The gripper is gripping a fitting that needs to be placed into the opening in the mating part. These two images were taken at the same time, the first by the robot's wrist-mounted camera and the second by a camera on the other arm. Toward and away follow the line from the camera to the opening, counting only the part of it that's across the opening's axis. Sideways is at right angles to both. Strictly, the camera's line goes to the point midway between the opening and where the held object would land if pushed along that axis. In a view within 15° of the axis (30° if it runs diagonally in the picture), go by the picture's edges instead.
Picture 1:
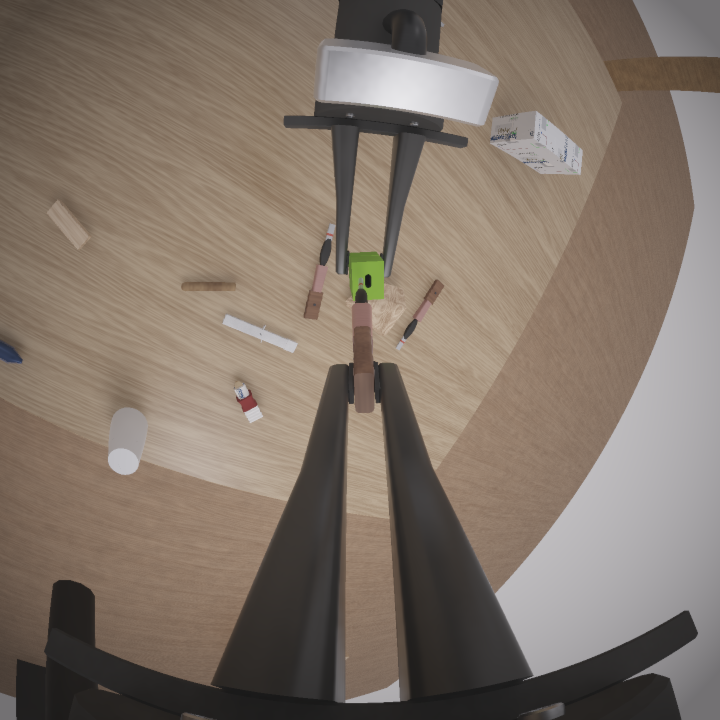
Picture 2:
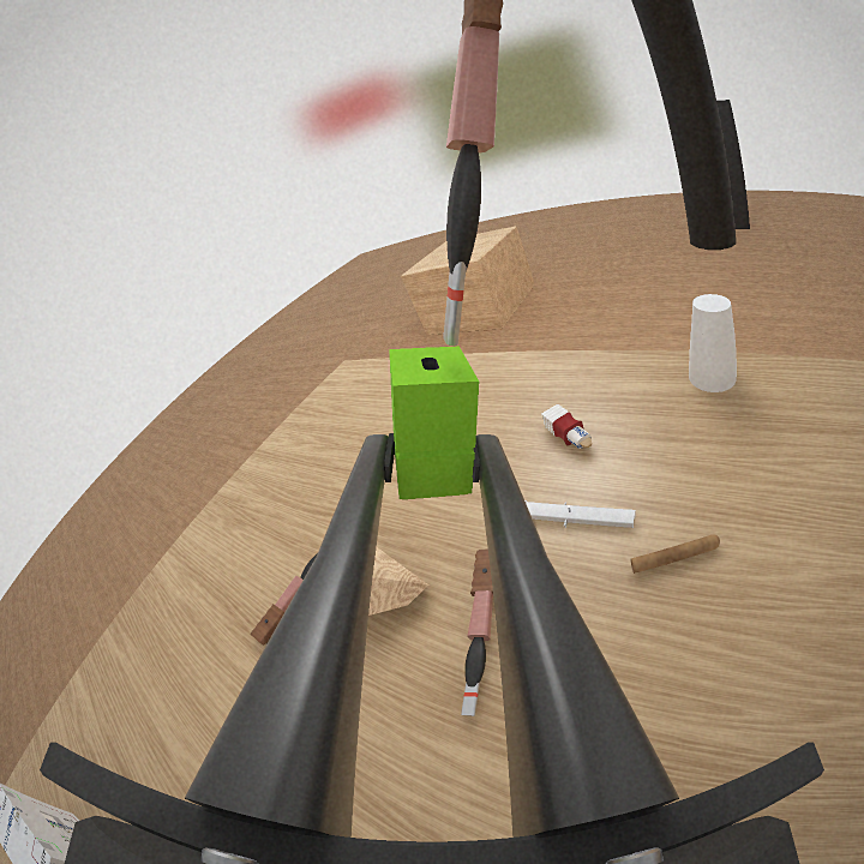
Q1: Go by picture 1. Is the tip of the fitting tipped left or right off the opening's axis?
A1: right

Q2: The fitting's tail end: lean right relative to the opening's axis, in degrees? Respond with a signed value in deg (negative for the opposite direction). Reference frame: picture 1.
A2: -6

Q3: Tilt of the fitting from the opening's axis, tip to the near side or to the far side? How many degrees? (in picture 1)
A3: near side, 1 degree

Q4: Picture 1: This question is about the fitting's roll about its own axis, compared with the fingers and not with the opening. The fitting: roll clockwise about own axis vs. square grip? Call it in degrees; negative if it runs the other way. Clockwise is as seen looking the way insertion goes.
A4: 0

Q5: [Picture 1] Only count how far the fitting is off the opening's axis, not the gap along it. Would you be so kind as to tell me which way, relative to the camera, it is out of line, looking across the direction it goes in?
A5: Toward the camera

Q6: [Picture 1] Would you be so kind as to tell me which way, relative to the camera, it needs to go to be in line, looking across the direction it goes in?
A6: Away from the camera

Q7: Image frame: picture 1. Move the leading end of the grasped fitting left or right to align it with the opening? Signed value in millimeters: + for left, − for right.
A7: -4
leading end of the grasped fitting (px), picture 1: (360, 283)
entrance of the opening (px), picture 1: (368, 281)
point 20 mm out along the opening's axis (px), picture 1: (372, 291)
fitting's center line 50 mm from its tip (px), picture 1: (362, 322)
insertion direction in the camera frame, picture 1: [-0.09, -0.47, 0.88]
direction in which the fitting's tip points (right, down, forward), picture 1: [-0.01, -0.51, 0.86]
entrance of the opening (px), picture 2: (429, 363)
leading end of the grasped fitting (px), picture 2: (450, 341)
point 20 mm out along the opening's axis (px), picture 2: (429, 275)
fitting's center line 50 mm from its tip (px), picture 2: (472, 115)
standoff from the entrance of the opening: 5 mm
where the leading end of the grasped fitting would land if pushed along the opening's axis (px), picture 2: (450, 363)
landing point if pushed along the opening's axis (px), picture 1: (360, 281)
